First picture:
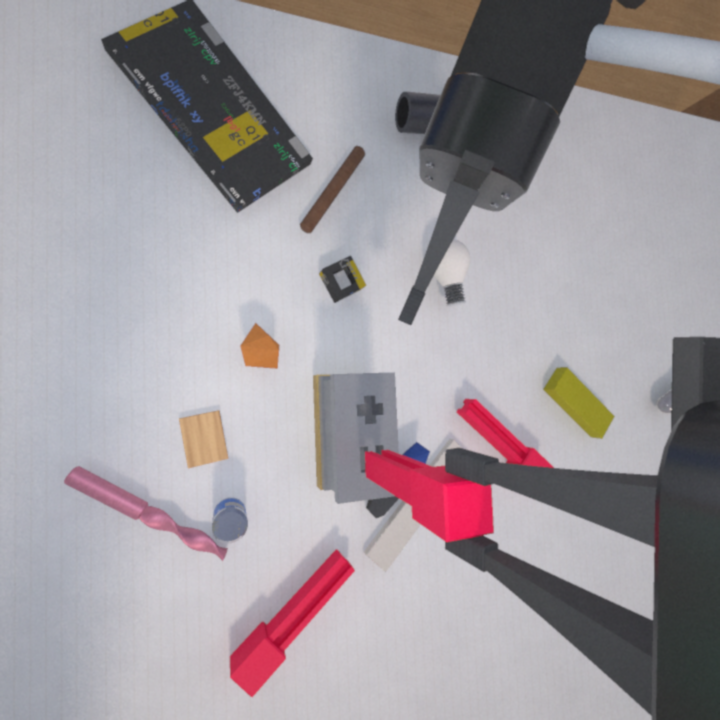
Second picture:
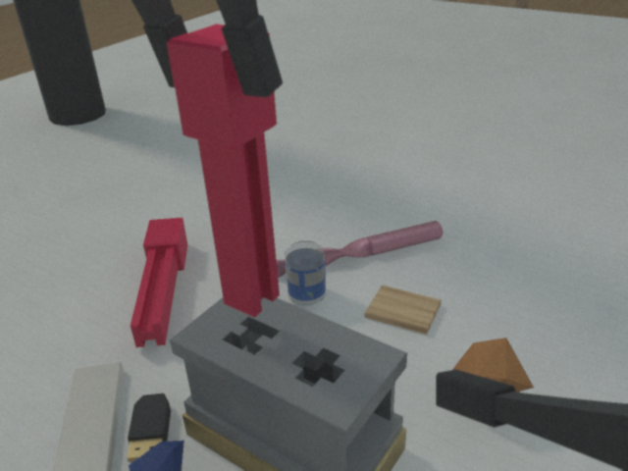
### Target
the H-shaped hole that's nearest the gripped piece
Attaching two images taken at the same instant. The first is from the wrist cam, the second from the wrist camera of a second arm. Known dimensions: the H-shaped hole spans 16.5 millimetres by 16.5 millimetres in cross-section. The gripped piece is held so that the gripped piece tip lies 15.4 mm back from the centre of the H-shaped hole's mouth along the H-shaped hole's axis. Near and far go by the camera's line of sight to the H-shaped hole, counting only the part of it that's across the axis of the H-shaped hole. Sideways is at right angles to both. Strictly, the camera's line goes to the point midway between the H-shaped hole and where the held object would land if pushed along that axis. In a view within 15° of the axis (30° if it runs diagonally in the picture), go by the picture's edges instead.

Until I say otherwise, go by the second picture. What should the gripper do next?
Move the gripped piece 2.0 mm left and 2.0 mm towards the camera. Then slide it straight in.
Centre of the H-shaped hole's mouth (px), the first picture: (372, 458)
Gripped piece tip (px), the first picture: (376, 462)
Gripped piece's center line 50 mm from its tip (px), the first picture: (411, 480)
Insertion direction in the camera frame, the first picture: [-0.32, 0.07, 0.95]
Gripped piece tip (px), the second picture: (252, 301)
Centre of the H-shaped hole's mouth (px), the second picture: (251, 334)
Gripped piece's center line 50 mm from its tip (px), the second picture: (237, 187)
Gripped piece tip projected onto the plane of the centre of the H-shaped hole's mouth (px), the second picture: (255, 331)
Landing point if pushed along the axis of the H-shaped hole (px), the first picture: (368, 459)
